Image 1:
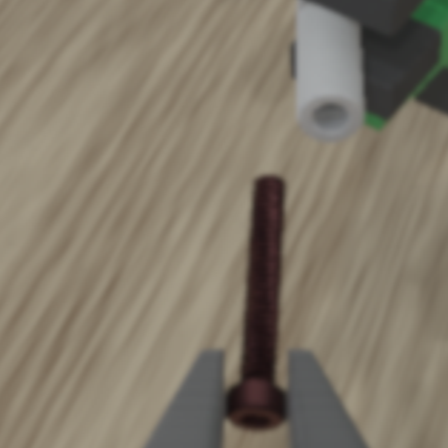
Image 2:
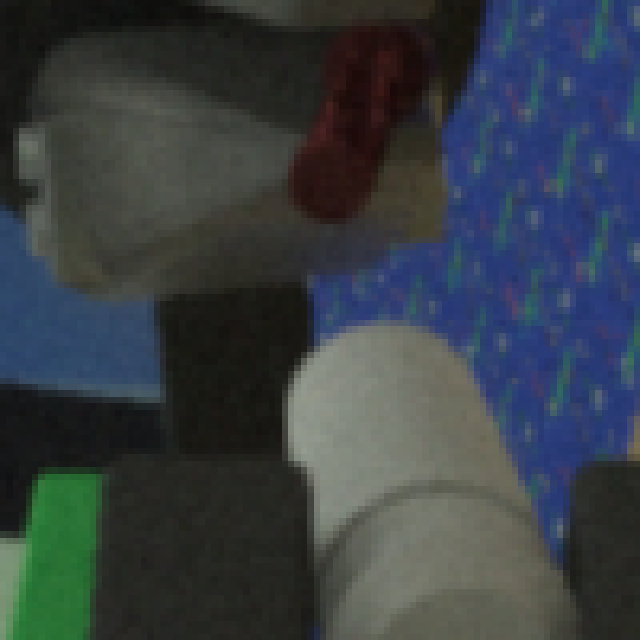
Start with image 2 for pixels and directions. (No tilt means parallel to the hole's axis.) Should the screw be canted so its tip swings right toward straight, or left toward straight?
Right

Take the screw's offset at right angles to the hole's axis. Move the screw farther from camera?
Yes

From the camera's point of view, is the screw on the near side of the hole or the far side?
The near side.
